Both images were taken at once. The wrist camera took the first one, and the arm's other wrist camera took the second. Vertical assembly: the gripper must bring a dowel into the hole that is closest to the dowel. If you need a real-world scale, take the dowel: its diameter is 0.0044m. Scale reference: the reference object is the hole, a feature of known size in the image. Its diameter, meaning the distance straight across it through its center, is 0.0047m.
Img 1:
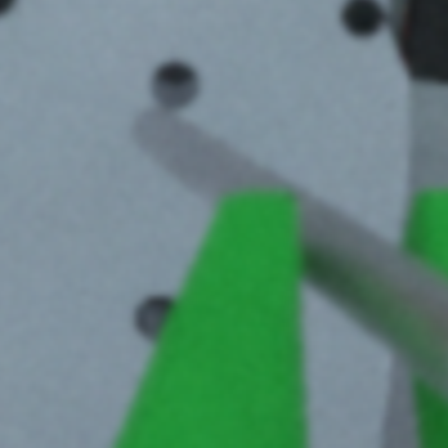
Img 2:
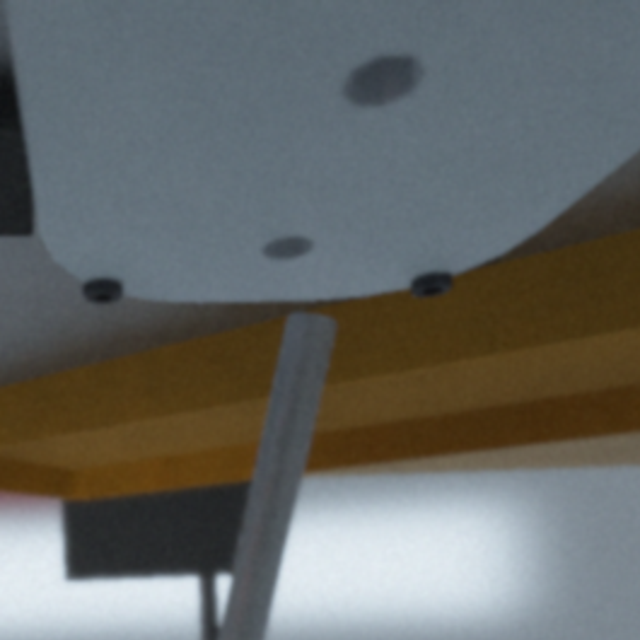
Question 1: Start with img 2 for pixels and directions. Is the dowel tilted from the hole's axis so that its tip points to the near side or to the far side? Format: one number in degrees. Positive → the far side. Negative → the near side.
-8
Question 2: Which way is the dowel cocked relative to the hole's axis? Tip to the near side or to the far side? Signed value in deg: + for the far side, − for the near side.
-8
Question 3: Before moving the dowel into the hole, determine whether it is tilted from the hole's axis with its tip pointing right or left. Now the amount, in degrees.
15° right
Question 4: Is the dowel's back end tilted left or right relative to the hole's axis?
Left
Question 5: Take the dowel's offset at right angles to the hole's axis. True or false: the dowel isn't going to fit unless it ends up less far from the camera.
False
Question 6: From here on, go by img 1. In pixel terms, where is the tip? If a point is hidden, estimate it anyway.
(156, 130)
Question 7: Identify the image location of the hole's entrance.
(175, 85)
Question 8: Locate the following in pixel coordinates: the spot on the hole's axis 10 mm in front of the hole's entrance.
(174, 122)
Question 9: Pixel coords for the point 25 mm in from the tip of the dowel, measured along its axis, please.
(231, 183)
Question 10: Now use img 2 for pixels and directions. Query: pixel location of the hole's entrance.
(288, 248)
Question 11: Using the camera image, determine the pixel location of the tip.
(313, 318)
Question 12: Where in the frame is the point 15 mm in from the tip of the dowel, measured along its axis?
(275, 484)
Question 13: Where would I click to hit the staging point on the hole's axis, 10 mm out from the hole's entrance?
(292, 357)
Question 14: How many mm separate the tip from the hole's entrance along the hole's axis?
7.1 mm
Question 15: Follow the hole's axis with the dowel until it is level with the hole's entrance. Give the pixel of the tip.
(309, 238)
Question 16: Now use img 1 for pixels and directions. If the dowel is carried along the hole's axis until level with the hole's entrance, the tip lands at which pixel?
(157, 103)
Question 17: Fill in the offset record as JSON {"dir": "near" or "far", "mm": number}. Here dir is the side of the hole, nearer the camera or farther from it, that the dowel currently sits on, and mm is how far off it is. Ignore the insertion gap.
{"dir": "far", "mm": 1.8}
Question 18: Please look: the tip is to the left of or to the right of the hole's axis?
Left
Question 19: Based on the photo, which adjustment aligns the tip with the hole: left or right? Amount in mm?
1.6 mm right
